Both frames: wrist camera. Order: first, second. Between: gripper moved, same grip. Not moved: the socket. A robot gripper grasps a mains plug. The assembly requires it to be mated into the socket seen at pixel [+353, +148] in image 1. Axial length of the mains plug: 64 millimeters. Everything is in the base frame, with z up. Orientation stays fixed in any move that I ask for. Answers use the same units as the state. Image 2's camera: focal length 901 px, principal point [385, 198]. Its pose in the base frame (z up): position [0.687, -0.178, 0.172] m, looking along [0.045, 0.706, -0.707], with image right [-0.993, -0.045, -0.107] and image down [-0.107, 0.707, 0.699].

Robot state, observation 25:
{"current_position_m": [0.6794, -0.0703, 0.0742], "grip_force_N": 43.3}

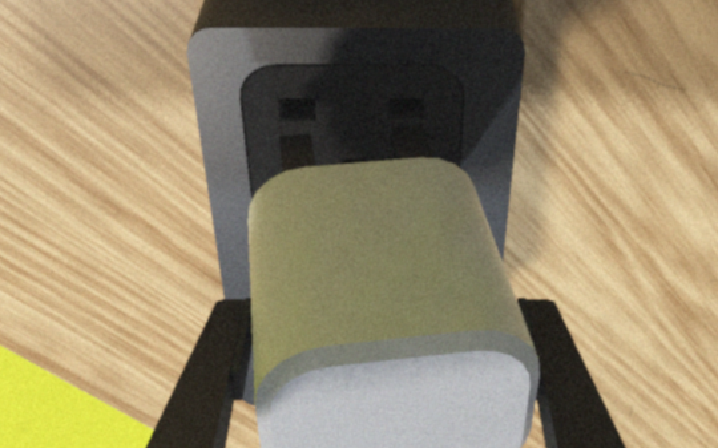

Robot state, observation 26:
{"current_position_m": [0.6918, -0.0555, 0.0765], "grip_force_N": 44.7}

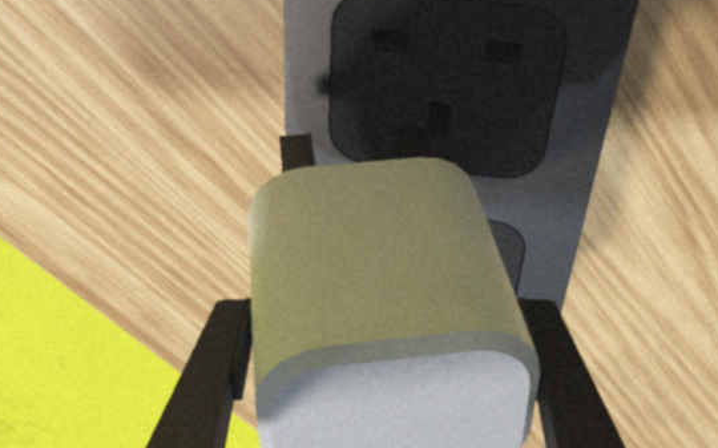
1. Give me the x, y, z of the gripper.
[0.6918, -0.0555, 0.0765]
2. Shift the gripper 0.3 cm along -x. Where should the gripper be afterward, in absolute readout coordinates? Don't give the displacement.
[0.6888, -0.0555, 0.0765]
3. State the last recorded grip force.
44.7 N
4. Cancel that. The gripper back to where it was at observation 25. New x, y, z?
[0.6794, -0.0703, 0.0742]
